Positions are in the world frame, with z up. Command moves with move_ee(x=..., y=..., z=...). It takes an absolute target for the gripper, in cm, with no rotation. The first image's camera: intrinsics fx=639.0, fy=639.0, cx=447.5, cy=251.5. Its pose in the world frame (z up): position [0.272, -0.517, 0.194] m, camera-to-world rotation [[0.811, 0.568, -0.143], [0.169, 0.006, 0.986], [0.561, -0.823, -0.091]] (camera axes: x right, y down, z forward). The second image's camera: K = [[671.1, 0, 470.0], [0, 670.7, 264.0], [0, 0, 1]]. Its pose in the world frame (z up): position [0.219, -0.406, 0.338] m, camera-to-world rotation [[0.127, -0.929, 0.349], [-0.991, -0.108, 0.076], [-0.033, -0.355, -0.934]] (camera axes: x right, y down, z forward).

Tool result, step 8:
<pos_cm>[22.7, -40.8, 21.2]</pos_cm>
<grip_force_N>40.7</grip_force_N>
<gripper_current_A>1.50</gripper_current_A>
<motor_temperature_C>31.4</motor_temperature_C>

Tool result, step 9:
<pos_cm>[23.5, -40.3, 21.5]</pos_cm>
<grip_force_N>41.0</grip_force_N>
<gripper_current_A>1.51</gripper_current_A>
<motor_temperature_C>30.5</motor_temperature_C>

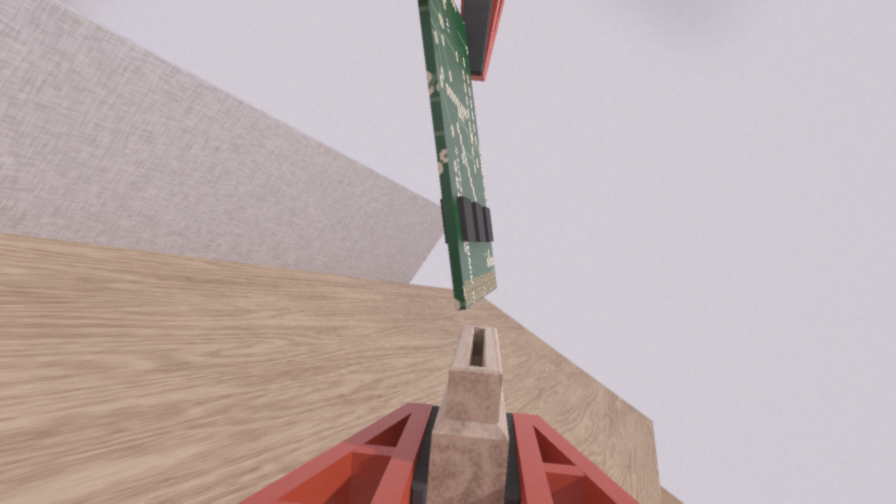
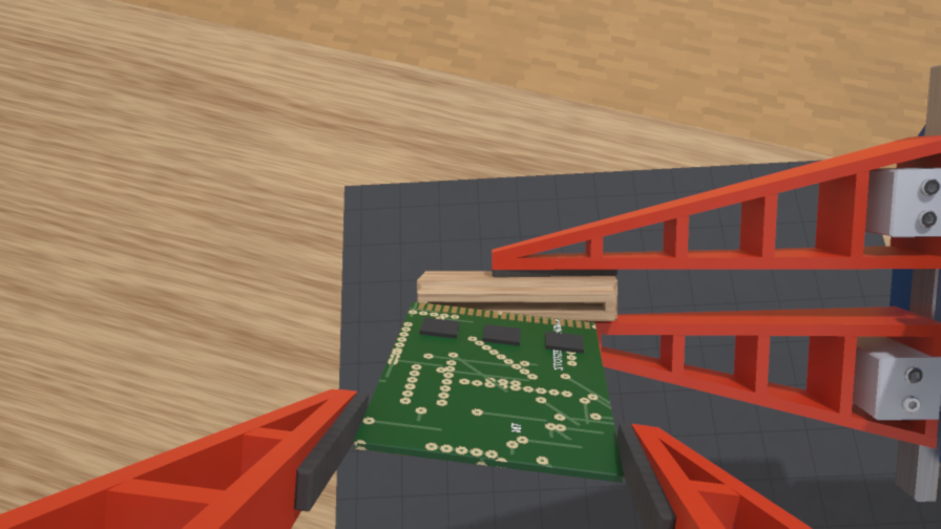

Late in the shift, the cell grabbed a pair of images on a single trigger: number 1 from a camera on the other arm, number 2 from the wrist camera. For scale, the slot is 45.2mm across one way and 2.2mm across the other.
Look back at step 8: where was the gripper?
[22.7, -40.8, 21.2]

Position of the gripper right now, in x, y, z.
[23.5, -40.3, 21.5]

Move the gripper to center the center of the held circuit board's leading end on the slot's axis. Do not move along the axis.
move_ee(x=23.6, y=-40.6, z=21.5)
